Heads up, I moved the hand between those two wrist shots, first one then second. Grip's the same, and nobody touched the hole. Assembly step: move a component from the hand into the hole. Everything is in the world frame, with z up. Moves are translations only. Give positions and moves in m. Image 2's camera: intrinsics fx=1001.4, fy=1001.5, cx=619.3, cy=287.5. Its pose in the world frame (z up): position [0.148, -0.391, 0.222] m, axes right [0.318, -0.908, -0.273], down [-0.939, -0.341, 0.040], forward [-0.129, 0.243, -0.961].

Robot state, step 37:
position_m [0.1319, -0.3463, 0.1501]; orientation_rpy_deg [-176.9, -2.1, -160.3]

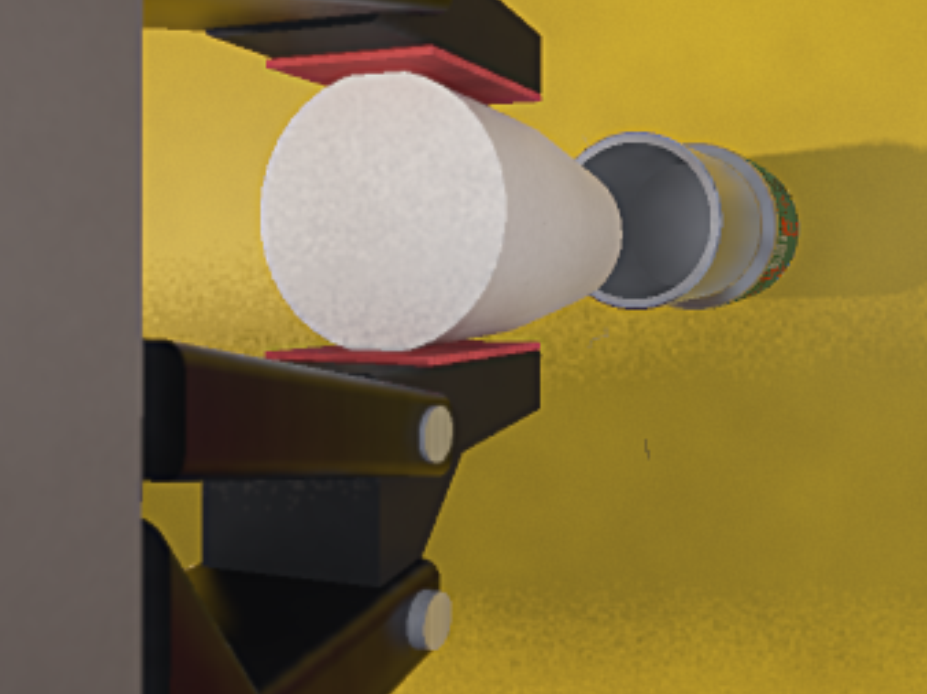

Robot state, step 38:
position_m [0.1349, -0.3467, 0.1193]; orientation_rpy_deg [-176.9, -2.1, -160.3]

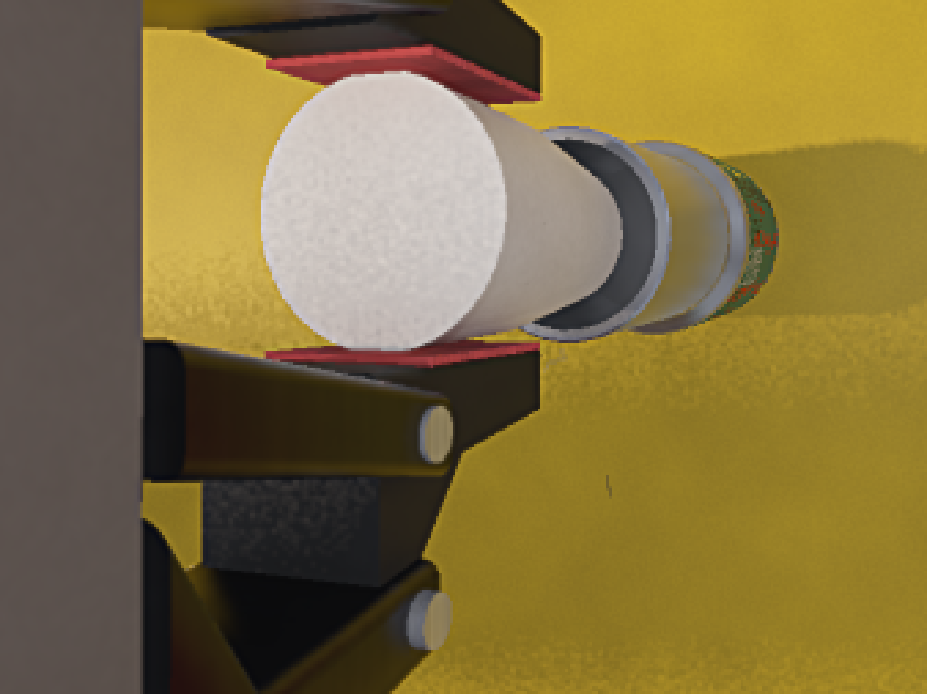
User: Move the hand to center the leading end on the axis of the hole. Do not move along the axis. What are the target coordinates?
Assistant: [0.1352, -0.3477, 0.1193]
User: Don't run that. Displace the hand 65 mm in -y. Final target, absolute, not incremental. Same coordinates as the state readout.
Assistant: [0.1349, -0.4117, 0.1193]
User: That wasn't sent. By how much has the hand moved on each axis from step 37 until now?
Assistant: [0.0030, -0.0004, -0.0308]
